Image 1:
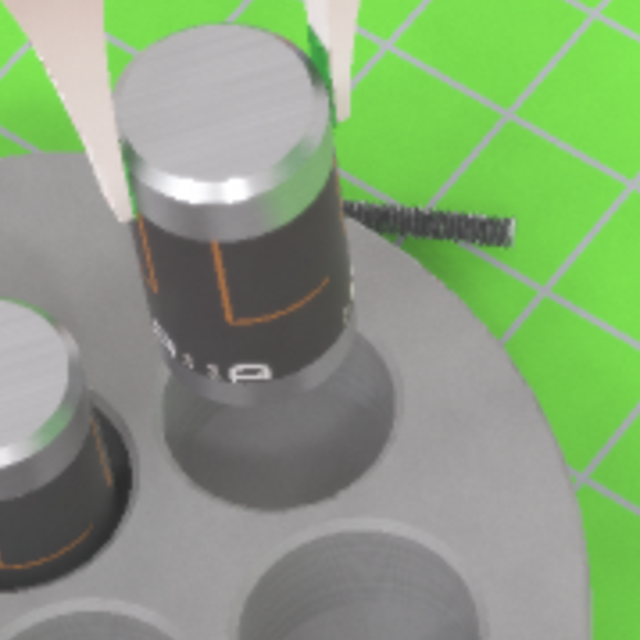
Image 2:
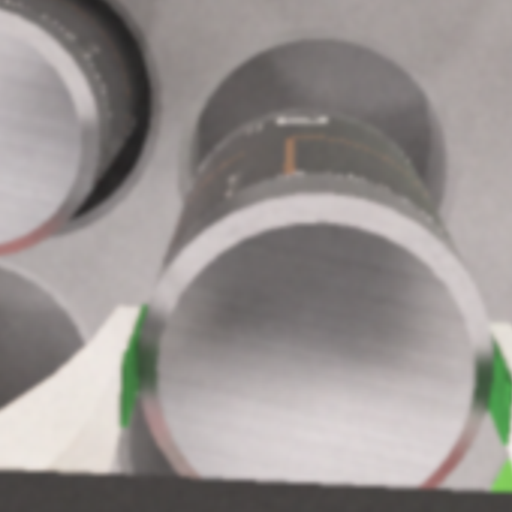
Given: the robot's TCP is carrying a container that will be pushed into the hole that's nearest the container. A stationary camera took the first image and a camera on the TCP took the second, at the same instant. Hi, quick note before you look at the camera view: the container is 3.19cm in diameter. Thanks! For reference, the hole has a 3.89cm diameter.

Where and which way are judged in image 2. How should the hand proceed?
It's lined up and straight, so slide it straight in.
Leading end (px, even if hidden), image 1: (257, 327)
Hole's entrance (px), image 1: (277, 402)
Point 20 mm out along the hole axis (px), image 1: (266, 337)
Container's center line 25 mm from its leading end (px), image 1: (240, 237)
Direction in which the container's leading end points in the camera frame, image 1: [0.02, 0.47, 0.88]
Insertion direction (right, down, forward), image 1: [0.02, 0.47, 0.88]
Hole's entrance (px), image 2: (318, 171)
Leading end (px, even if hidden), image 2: (306, 228)
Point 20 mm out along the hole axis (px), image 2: (321, 199)
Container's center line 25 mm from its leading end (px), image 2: (309, 278)
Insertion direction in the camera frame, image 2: [0.01, -0.28, 0.96]
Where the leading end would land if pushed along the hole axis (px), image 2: (303, 186)
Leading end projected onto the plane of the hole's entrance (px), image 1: (273, 418)
